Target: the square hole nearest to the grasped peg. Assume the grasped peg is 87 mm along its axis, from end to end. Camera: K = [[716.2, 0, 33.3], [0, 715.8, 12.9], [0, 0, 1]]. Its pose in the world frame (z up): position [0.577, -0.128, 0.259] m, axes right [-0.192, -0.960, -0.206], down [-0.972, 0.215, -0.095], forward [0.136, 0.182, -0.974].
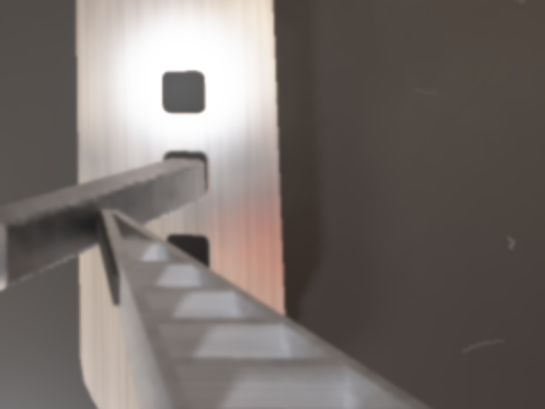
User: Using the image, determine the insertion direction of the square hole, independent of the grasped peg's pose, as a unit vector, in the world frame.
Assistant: [0.00, 0.00, -1.00]
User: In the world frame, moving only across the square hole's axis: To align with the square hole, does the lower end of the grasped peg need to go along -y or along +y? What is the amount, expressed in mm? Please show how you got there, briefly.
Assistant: Move right ≈ -0.1 mm, along [-0.20, -0.98, 0.00]
Move toward the bottom of the picture ≈ -0.1 mm, along [-0.98, 0.20, 0.00]
y: -0.1 × -0.98 + -0.1 × 0.2 = 0.1 mm
=> 0.1 mm +y
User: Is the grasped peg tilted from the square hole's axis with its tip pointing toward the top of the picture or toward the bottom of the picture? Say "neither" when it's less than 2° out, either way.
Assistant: neither
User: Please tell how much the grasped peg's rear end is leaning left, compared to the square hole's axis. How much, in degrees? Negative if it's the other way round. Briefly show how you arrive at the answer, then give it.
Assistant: Tip at (186, 178)
50 mm back along its center line: (93, 212)
If it were straight, that would be at (186, 212)
The difference has a component of 94.1 px left
At about 5.13 px/mm, that's 94.1 / 5.13 = 18.3 mm
Its rear end leans asin(18.3 / 50) = 21° that way, so its tip points right
=> 21
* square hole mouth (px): (185, 173)
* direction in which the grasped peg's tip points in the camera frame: [0.55, 0.06, 0.83]
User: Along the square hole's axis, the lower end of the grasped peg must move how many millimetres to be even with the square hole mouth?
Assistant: Hard to tell from nearly end-on: about 0 to 14 mm. A side view would settle it.
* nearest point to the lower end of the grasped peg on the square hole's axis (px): (185, 178)
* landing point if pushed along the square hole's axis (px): (186, 174)
